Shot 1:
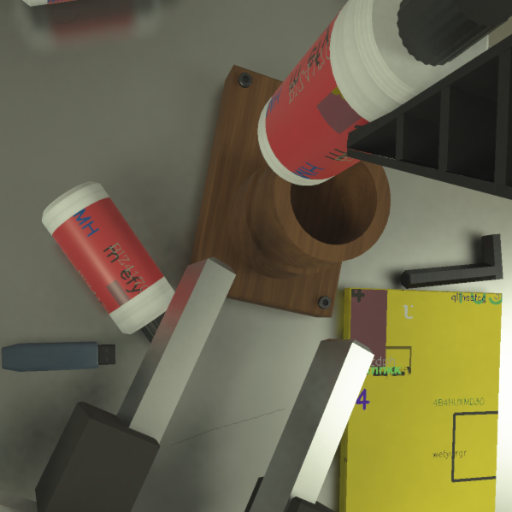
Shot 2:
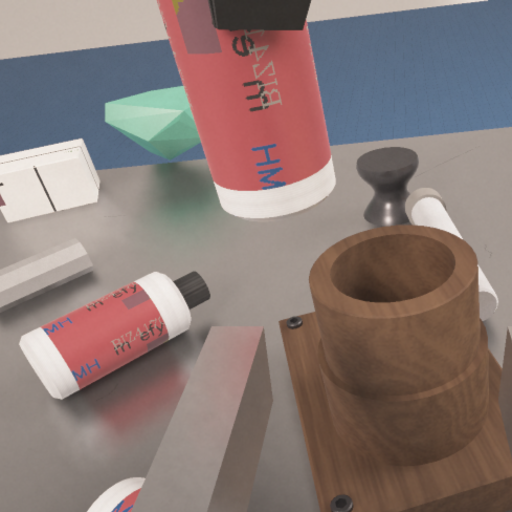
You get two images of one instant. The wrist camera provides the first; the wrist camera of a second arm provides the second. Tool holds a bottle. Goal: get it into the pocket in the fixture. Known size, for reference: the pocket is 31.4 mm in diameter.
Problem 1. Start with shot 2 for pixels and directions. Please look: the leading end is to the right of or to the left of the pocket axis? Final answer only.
left

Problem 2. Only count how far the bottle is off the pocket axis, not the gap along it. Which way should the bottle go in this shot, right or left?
It should go right.

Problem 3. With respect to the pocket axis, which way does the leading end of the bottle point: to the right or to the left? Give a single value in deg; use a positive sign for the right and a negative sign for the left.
+1

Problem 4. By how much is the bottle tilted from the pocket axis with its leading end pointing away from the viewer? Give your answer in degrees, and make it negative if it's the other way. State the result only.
+1
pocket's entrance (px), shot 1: [334, 196]
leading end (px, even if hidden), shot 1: [301, 138]
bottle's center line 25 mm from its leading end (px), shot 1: [345, 100]
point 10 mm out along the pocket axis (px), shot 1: [350, 189]
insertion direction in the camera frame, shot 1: [-0.26, -0.03, 0.96]
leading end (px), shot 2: [280, 197]
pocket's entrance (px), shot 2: [392, 265]
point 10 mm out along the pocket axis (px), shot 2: [387, 230]
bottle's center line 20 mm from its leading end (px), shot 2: [258, 111]
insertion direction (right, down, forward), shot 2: [0.11, 0.81, 0.58]
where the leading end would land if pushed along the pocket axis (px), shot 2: [299, 277]
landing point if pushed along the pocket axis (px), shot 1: [272, 163]

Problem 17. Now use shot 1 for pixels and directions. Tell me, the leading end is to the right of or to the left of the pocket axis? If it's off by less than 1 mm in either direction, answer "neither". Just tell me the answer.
left
